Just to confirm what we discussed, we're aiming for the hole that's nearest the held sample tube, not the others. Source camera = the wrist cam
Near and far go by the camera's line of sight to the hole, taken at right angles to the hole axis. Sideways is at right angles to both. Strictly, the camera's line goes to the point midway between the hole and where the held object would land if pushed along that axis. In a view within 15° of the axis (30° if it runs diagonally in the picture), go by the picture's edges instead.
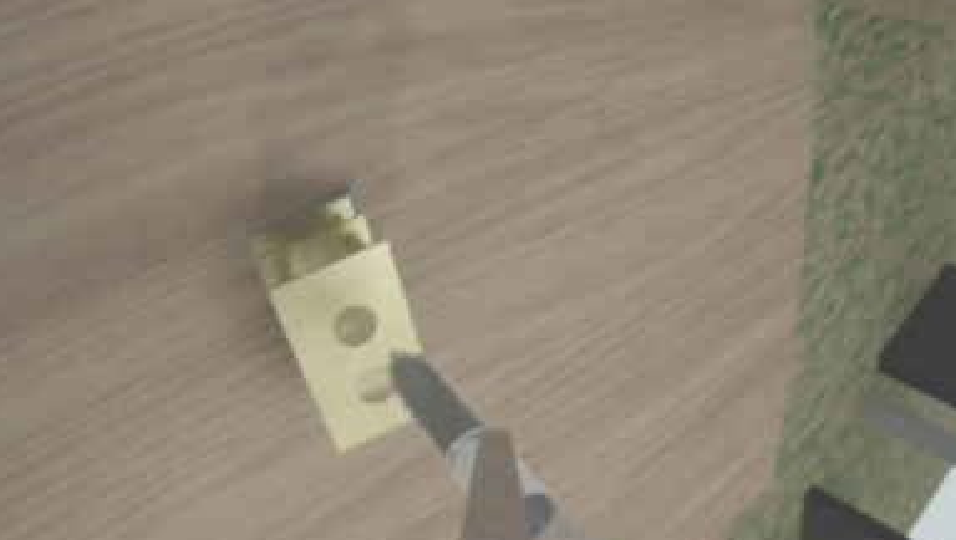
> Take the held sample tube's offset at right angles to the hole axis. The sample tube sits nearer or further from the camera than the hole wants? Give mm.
Further, 2.4 mm.
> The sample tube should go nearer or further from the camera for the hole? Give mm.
Nearer, 2.4 mm.
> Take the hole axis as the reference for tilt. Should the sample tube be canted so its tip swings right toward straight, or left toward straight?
Right
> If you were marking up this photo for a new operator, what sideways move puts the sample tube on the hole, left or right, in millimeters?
Left, 4.3 mm
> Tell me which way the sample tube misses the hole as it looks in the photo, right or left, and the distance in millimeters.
Right, 4.3 millimeters
